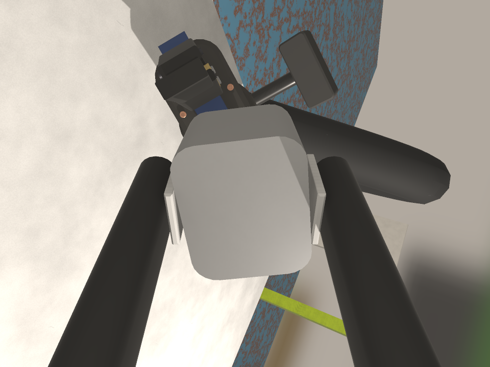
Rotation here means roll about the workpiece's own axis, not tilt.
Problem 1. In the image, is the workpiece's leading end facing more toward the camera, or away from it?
away
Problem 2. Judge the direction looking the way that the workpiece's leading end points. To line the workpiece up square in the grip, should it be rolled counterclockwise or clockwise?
clockwise
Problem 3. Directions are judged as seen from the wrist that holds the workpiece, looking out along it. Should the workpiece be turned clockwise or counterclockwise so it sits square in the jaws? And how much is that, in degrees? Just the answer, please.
clockwise, 7°
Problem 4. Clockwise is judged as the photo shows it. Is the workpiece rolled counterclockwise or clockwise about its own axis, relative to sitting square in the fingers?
counterclockwise
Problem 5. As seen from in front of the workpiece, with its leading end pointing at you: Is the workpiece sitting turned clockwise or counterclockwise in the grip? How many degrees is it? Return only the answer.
clockwise, 7°
